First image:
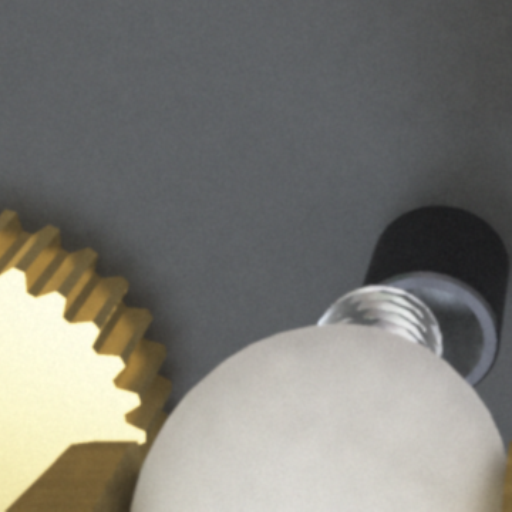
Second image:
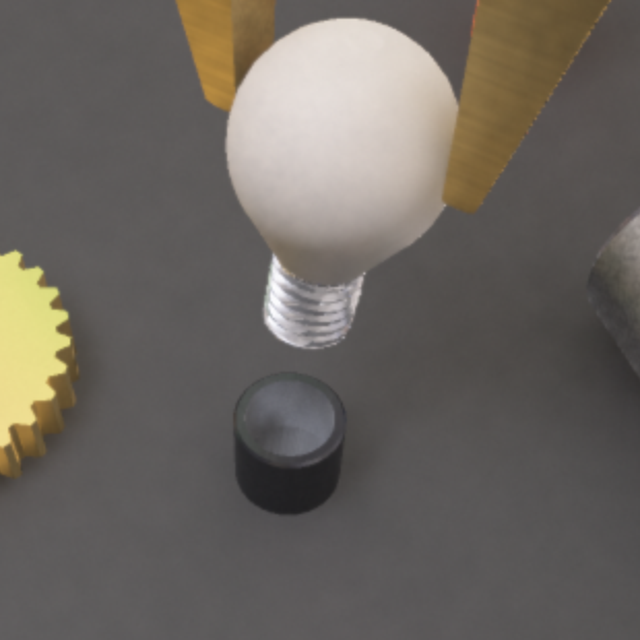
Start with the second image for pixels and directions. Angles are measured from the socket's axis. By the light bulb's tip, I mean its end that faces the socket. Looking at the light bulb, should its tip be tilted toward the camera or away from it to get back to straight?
away

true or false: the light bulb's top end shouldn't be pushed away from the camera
true

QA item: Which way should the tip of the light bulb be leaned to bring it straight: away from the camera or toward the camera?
The tip should be leaned 7.5° away from the camera.

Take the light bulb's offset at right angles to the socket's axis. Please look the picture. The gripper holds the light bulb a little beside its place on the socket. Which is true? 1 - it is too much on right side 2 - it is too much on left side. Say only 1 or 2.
1

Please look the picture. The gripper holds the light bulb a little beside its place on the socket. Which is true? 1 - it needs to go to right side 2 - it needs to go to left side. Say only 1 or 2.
2

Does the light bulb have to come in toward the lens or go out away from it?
in

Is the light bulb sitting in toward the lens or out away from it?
out

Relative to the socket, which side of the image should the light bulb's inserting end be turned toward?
Right

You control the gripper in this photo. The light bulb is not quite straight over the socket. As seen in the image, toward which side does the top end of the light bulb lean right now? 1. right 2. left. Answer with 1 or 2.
1
